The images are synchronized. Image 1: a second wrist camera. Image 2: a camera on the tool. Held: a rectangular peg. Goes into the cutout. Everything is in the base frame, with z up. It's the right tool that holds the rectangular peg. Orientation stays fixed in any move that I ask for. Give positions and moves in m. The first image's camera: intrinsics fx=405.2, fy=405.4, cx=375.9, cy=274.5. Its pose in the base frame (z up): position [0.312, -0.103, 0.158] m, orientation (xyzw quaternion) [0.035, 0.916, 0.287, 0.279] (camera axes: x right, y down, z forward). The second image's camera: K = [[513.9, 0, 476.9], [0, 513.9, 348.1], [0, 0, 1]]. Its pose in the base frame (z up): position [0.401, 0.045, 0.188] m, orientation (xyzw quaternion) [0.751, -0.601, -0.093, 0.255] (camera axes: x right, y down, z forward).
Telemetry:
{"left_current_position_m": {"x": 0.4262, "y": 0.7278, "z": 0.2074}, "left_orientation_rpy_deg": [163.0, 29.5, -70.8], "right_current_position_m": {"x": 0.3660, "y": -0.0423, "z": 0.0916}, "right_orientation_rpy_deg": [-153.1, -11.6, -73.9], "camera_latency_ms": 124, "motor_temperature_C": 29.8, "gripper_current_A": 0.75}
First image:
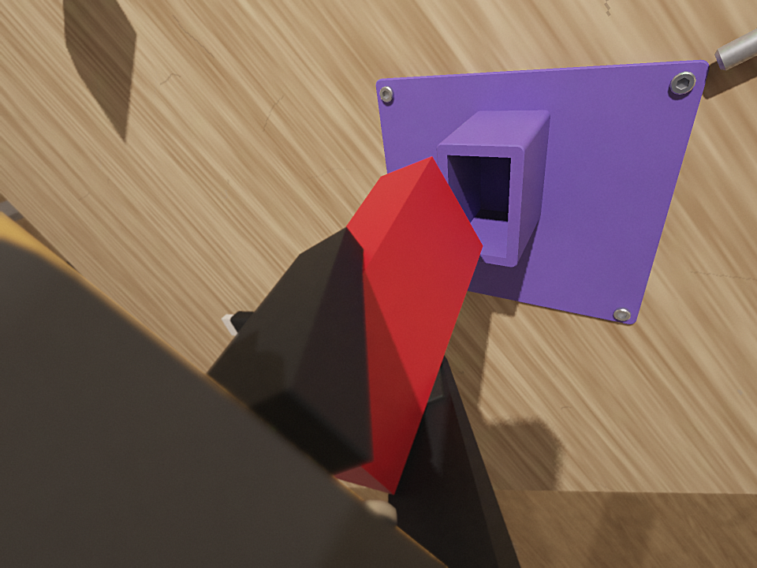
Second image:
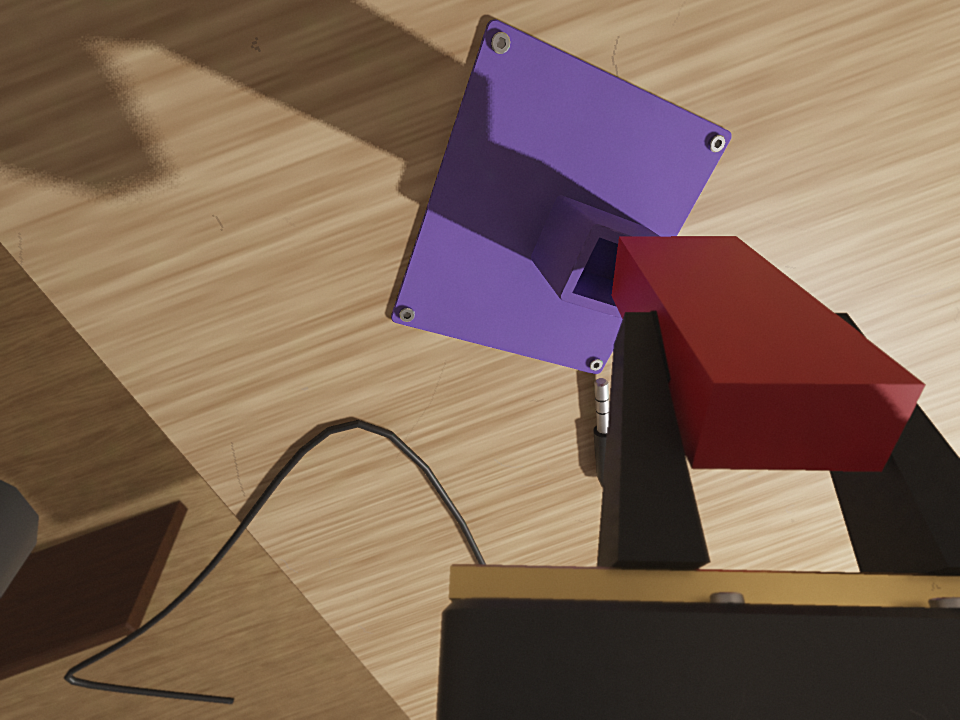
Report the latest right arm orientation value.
[-153.1, -11.6, -73.9]

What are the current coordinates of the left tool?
{"x": 0.4262, "y": 0.7278, "z": 0.2074}
